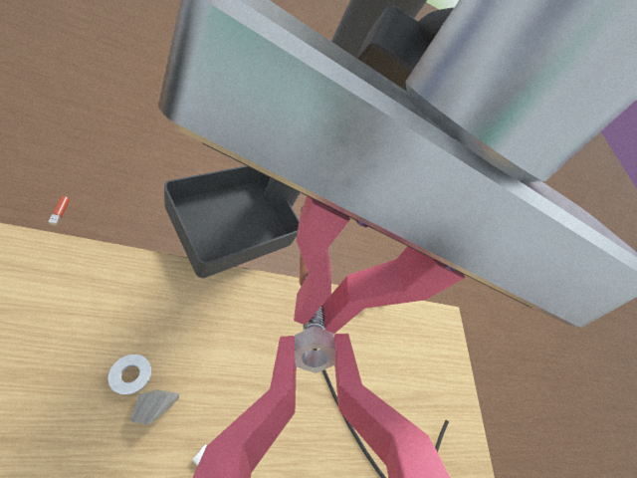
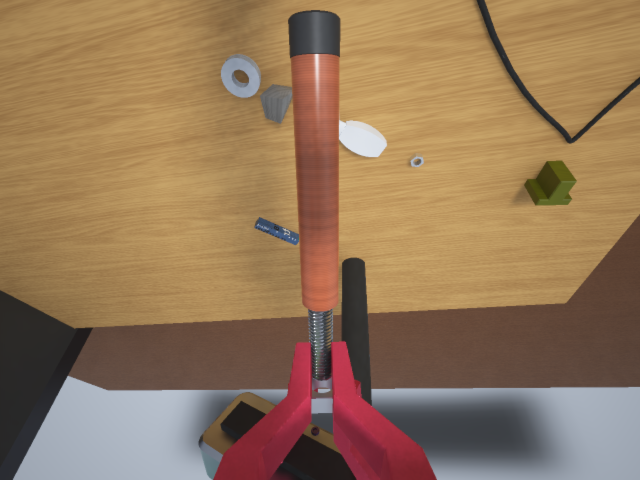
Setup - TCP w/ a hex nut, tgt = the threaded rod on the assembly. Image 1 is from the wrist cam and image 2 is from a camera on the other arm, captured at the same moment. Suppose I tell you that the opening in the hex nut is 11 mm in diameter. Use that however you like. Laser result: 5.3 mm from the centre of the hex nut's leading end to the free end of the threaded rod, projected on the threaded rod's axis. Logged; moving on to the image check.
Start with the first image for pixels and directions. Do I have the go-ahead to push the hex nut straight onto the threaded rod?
Yes. It's lined up and straight, so push it straight on.
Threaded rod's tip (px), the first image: (314, 332)
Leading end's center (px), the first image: (314, 341)
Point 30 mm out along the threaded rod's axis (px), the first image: (316, 396)
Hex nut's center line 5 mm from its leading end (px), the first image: (314, 351)
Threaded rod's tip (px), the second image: (321, 372)
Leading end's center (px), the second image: (322, 382)
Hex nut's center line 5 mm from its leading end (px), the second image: (322, 391)
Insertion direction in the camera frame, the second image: [-0.02, -0.93, -0.37]
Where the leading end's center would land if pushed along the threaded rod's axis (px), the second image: (321, 373)
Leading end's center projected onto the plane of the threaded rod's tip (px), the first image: (314, 331)
